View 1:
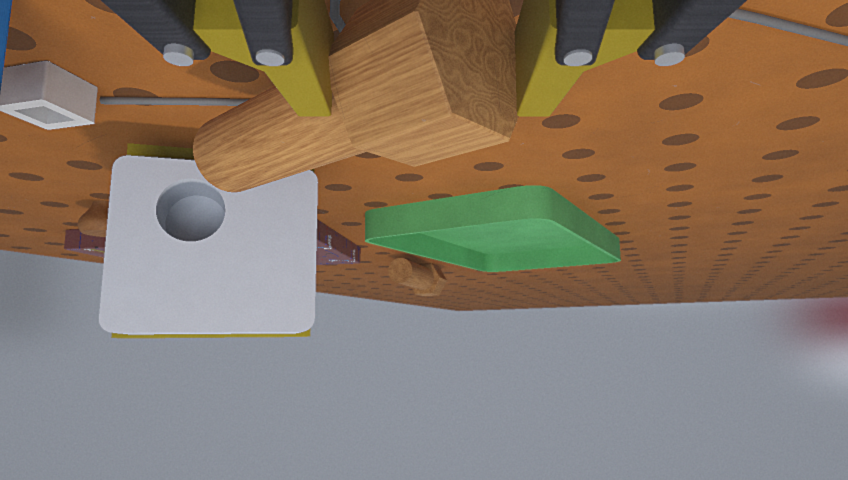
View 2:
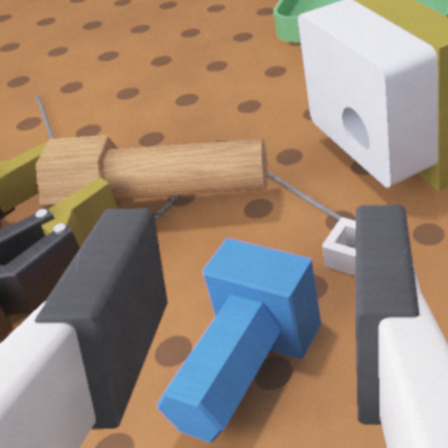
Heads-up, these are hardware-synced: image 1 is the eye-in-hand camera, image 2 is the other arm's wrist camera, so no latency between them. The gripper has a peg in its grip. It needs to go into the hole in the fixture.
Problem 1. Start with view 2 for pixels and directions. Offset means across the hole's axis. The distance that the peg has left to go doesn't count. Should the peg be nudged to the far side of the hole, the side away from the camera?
No
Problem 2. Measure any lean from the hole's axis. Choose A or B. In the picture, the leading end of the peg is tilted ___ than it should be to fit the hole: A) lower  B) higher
A
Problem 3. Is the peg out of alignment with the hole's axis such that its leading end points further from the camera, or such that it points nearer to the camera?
nearer
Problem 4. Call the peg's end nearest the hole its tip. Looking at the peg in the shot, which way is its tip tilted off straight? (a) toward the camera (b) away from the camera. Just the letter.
a
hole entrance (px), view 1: (191, 209)
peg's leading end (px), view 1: (230, 155)
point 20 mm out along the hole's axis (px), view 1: (185, 197)
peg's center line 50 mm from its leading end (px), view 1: (321, 116)
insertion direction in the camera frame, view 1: [-0.29, 0.18, 0.94]
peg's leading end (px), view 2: (264, 164)
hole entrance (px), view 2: (355, 130)
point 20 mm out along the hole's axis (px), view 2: (321, 145)
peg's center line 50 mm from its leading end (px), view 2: (163, 170)
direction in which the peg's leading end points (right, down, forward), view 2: [1.00, -0.07, 0.03]
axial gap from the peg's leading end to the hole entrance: 45 mm
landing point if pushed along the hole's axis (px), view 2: (340, 131)
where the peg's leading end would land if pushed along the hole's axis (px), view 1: (233, 189)
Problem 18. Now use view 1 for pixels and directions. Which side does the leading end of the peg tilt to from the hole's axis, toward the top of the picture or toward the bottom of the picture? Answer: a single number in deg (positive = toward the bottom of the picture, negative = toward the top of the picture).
-1.2
